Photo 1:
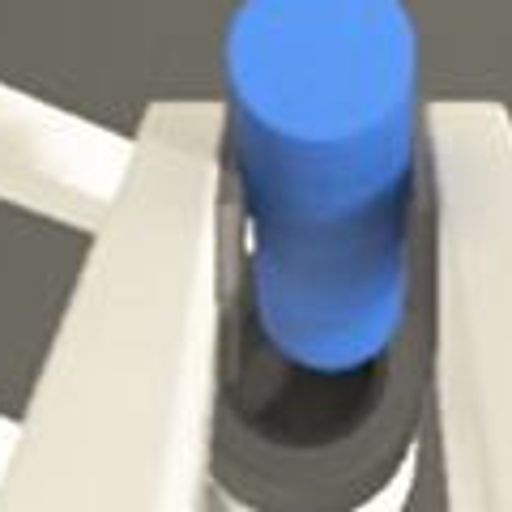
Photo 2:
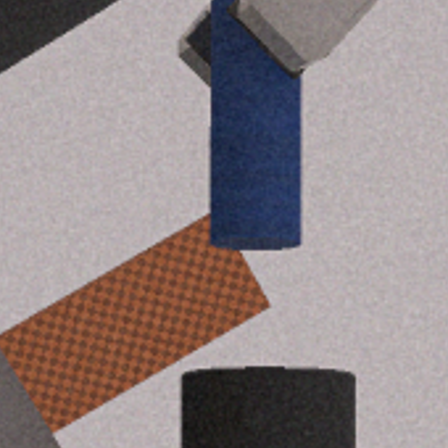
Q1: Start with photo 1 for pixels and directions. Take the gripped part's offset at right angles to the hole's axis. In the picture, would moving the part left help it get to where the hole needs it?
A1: Yes
